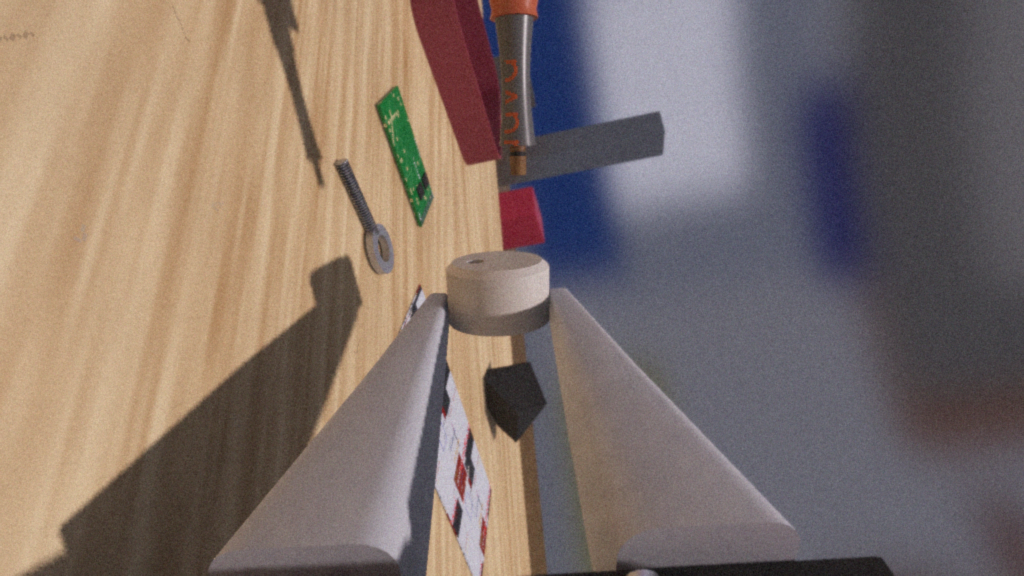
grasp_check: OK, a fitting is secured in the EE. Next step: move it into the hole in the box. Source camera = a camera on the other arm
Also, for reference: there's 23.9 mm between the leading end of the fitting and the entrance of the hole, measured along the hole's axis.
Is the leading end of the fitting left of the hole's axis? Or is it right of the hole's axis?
right

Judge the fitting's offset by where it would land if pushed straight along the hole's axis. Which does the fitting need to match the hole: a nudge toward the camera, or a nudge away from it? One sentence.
It needs a nudge toward the camera.
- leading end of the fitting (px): (518, 174)
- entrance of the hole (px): (475, 261)
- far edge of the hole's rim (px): (475, 259)
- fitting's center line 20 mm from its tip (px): (516, 102)
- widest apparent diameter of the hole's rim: 18 px
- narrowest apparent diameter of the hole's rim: 4 px
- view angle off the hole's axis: 77°
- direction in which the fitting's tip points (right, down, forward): [0.03, 0.96, 0.27]
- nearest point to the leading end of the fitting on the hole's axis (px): (471, 178)
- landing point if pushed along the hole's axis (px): (520, 254)
